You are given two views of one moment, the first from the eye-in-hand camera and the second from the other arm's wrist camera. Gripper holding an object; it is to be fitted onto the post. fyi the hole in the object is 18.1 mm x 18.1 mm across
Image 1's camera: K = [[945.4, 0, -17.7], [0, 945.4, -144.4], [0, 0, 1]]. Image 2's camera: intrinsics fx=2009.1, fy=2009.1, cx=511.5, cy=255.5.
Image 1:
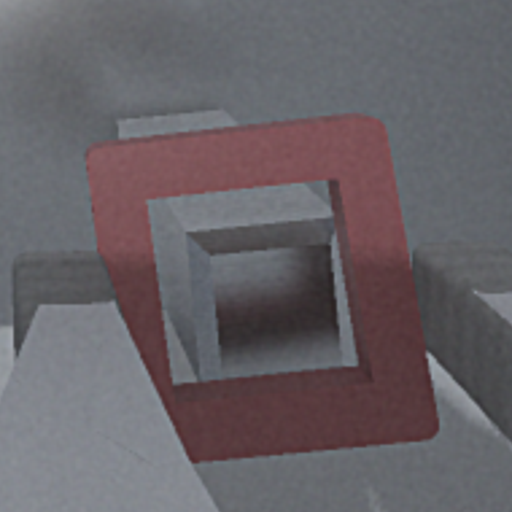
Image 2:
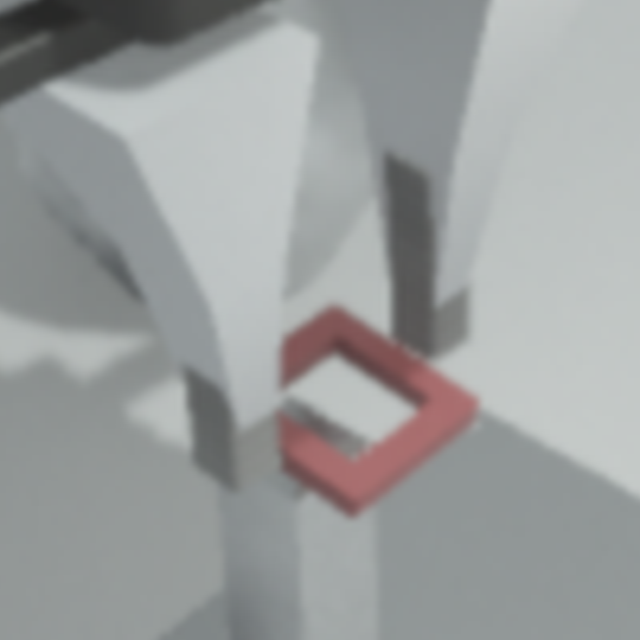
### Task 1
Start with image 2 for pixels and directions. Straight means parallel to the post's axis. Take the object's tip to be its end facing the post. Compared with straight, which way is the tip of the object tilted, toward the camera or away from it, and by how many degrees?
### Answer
Away from the camera, 3°
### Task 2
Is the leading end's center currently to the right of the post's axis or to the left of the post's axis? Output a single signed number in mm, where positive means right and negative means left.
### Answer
+6.9
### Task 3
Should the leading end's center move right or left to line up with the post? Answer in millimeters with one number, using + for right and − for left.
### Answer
-6.9
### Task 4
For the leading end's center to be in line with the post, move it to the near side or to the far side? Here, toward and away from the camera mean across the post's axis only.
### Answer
Far side
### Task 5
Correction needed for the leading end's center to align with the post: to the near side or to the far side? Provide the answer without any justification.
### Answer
Far side
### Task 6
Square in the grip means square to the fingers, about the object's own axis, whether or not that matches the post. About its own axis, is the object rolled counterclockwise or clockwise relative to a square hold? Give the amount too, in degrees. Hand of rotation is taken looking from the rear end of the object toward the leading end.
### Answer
Counterclockwise, 6°
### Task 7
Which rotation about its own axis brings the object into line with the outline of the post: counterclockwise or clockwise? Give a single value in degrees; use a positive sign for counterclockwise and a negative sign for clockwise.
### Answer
-1
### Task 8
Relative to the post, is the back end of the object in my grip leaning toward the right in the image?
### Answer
Yes
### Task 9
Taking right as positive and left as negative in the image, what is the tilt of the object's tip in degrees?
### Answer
-8°
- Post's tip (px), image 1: [276, 310]
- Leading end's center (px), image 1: [248, 276]
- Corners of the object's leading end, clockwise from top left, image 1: [83, 142], [368, 110], [423, 418], [123, 448]
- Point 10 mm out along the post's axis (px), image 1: [311, 360]
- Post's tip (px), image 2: [293, 437]
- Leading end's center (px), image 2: [341, 417]
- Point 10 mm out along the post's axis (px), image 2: [291, 385]
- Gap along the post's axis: 4.7 mm
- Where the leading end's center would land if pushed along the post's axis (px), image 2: [341, 441]
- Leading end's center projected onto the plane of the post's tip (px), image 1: [234, 256]
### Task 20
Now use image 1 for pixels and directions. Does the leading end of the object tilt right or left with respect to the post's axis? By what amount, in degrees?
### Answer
Right, 5°
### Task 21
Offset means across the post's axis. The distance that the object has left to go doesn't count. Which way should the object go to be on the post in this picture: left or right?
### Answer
right
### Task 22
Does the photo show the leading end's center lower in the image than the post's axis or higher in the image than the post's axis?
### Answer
Higher
